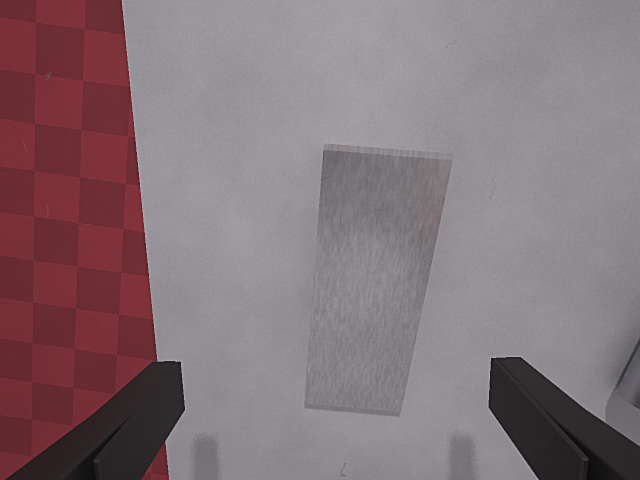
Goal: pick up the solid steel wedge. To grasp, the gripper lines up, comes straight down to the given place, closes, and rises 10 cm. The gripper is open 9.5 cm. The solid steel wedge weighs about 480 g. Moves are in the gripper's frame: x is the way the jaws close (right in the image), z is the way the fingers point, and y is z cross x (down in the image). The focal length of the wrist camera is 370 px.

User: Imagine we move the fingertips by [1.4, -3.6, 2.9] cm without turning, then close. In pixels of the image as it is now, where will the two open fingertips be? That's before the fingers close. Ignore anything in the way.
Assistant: [242, 254] and [499, 249]

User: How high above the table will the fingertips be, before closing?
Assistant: 0.9 cm

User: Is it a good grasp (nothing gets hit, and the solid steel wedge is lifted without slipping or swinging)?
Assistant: Yes

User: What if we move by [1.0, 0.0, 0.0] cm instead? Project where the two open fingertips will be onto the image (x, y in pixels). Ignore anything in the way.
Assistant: [213, 385] and [520, 382]
